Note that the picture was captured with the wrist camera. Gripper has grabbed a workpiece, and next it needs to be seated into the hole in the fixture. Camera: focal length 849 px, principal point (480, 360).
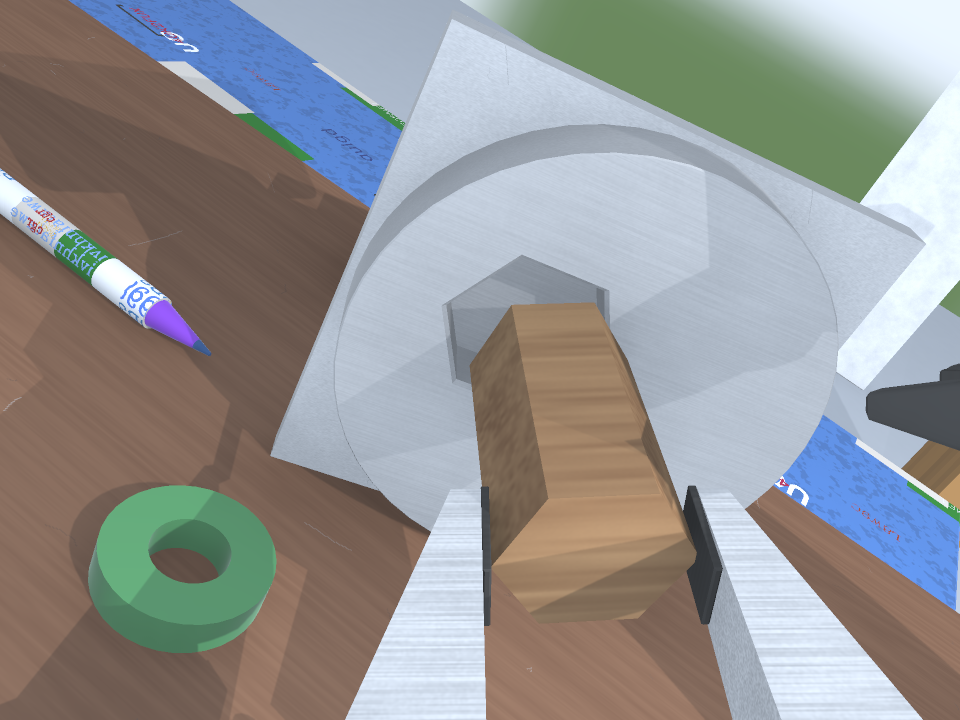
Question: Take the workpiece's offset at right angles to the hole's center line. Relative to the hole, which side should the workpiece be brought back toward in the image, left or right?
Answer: Left

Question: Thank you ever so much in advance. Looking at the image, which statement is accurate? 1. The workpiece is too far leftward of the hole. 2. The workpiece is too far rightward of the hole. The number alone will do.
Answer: 2

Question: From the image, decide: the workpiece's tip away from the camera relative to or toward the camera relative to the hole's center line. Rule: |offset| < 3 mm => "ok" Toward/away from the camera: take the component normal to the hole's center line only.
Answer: away

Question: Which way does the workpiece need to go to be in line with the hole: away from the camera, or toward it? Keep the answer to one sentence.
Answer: It needs to go toward the camera.

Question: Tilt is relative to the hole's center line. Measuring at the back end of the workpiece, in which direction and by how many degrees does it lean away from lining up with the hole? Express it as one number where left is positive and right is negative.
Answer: -3.0°

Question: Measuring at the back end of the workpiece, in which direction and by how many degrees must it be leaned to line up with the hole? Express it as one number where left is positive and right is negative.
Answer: +3.0°

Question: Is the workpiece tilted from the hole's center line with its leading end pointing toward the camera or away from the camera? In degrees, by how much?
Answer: toward, 1.8 deg

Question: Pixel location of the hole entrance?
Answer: (528, 338)

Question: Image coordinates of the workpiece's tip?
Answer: (549, 362)

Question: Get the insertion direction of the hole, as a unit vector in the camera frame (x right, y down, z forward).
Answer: [-0.01, -0.56, 0.83]

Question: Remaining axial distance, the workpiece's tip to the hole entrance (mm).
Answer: 1.2 mm

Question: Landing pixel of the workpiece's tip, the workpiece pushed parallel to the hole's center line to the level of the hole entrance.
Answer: (548, 359)

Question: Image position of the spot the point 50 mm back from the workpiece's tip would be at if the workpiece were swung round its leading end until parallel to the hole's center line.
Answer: (571, 517)
